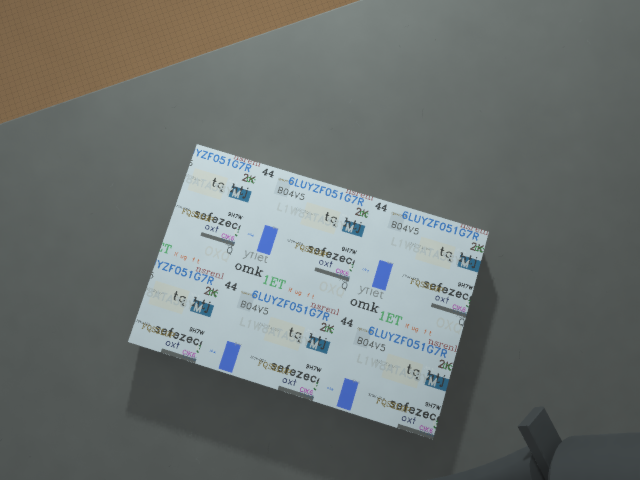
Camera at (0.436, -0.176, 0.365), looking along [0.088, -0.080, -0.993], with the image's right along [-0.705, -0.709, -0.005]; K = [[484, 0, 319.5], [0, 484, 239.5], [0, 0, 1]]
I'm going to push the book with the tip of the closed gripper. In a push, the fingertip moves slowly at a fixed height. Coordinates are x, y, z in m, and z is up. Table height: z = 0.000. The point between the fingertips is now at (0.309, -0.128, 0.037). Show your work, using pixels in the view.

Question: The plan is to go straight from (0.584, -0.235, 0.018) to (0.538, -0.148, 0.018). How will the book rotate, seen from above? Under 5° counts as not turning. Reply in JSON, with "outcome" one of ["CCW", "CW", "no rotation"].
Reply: Center of mass: (310, 286)
Path: (238, 101) to (196, 225)
Looking along the push, its line passes 0.092 m right of the center of mass.
Pushing on the right turns it counterclockwise.
Answer: {"outcome": "CCW"}
